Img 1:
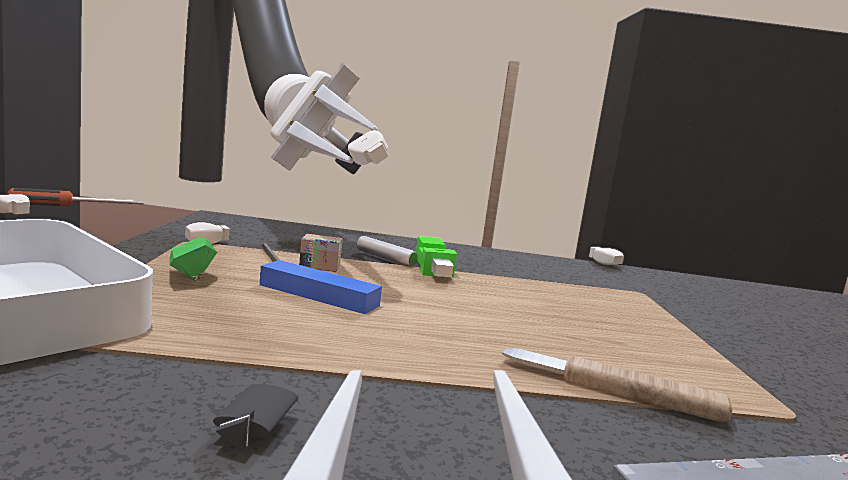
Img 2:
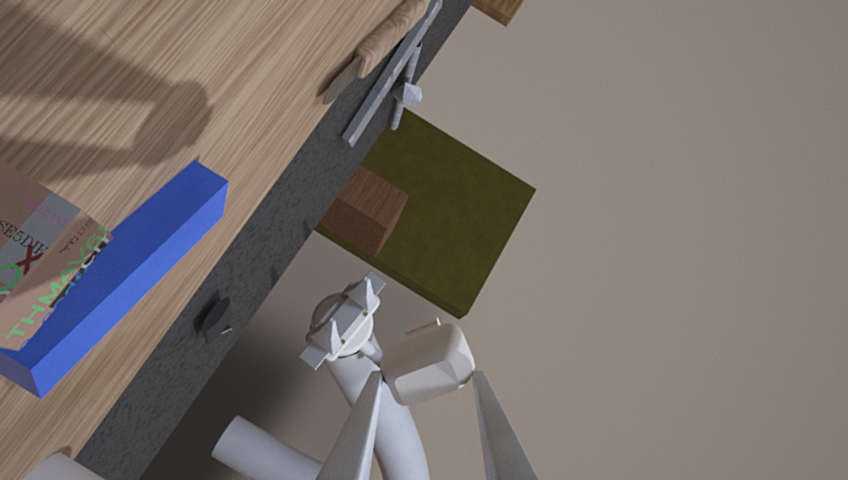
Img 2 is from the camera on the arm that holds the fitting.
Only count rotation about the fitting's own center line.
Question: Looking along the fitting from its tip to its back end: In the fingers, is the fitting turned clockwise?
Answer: yes
